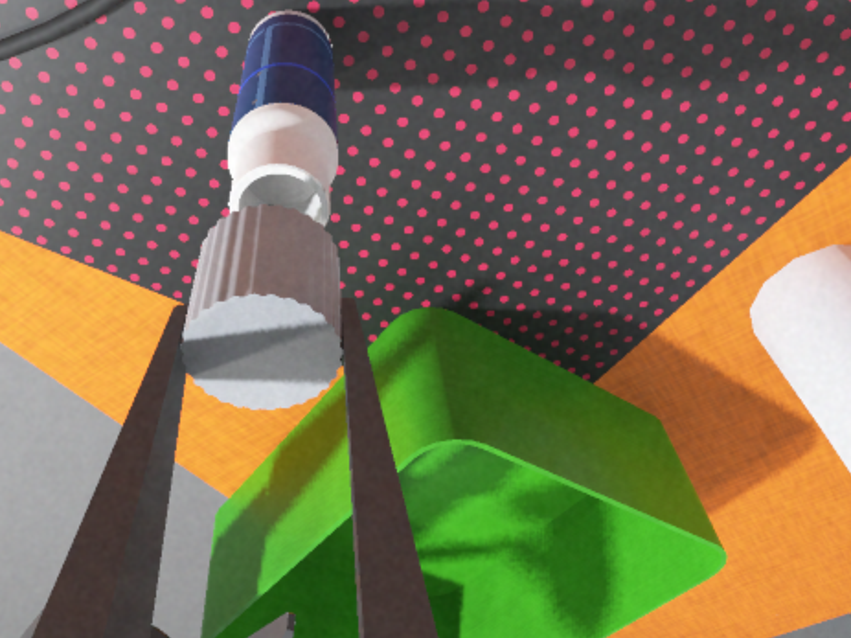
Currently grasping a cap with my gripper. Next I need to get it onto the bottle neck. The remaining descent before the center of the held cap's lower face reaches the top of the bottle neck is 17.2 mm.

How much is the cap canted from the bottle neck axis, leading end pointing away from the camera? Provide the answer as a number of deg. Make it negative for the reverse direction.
0

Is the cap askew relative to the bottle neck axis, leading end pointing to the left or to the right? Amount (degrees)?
0°

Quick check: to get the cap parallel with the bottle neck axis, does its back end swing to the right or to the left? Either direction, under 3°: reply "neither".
neither

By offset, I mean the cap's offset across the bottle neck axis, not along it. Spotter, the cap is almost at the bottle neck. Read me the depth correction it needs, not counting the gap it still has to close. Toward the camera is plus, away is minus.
+2.5 mm

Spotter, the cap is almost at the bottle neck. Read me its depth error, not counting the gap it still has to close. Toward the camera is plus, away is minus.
-2.5 mm

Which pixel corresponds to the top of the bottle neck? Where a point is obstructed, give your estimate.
(279, 209)

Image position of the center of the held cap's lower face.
(270, 262)

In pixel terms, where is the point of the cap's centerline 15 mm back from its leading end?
(266, 308)

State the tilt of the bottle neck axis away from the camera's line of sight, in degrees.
33°

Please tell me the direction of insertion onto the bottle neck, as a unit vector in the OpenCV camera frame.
[-0.05, -0.62, 0.79]

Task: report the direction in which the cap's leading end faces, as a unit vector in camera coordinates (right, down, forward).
[-0.05, -0.61, 0.79]

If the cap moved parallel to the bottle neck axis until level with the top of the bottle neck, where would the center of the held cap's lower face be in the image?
(273, 218)
